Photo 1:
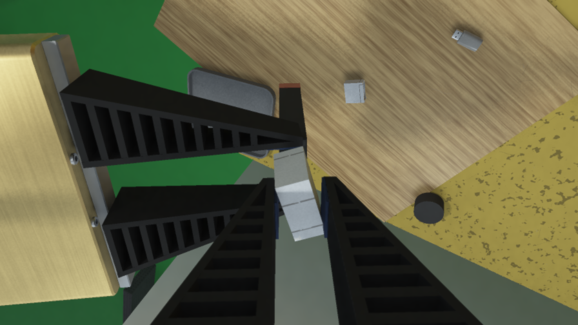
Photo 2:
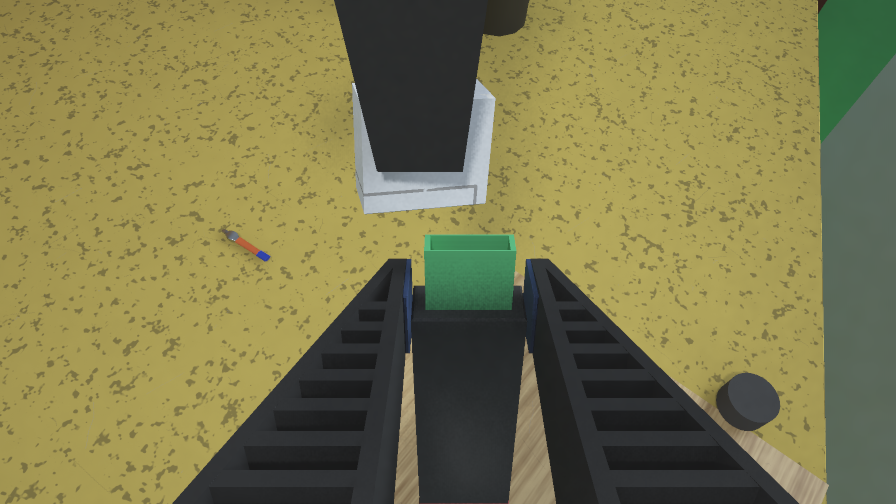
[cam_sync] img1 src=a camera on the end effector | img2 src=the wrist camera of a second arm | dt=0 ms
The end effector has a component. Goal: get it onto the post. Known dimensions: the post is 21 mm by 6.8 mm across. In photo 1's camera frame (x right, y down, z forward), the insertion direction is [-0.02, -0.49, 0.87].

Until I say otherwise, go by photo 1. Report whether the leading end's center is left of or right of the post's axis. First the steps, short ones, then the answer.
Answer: Leading end at [296, 175], post at [294, 183]
Gap along the axis ≈ 11.9 mm
Pushed straight on, it lands at [295, 162]
Its miss has a component of 2.9 px right
Scale that way ≈ 2.21 px/mm
Offset = 2.9 / 2.21 = 1.3 mm
Answer: right
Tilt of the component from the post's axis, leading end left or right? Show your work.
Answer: Leading end at [296, 175]
20 mm back along its center line: [300, 205]
If it were straight, that would be at [298, 203]
The difference has a component of 2.0 px right
At about 2.67 px/mm, that's 2.0 / 2.67 = 0.7 mm
Its back end leans asin(0.7 / 20) = 2° that way, so its leading end points left
Answer: left
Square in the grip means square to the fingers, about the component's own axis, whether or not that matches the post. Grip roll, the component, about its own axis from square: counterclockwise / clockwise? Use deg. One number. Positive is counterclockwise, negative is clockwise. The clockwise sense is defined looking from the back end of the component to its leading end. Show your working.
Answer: Across its leading end, its midline runs from [282, 179] to [310, 172]
Square in the fingers, that would run from [282, 176] to [311, 175]
So it's rolled about 15° counterclockwise
Answer: 15
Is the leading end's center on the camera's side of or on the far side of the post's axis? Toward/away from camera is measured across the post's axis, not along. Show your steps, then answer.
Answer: Photo 1: leading end at [296, 175], post at [294, 183]
Photo 2: leading end at [419, 196], post at [469, 242]
Let g be the gap along the axis, d the offset away from photo 1's camera, and s the offset to the right in photo 1
s ≈ 1.3 mm
In photo 1 it looks -3.1 mm out along the axis: 0.54 g + 0.84 d - 0.01 s = -3.1
In photo 2 it looks 10.0 mm out along the axis: 0.82 g + 0.05 d + 0.57 s = 10.0
Solving: g = 12.0 mm, d = -11.4 mm
Answer: camera's side
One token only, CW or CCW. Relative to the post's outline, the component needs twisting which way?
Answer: CW
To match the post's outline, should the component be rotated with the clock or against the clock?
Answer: with
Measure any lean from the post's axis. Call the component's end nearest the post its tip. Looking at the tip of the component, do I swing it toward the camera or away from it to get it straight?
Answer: Away
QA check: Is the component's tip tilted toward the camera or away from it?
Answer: The tip is tilted 3° toward the camera.
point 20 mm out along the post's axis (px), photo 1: [295, 209]
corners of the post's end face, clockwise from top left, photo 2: [424, 234], [513, 234], [516, 250], [424, 250]
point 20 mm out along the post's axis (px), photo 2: [471, 165]
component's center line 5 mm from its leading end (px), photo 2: [420, 175]
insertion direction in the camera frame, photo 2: [0.00, 0.81, 0.58]
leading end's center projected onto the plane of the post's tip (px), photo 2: [421, 240]
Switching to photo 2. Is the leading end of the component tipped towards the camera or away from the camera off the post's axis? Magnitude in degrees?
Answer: 2 degrees towards
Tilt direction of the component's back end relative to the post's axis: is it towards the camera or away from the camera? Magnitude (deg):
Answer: 2 degrees away
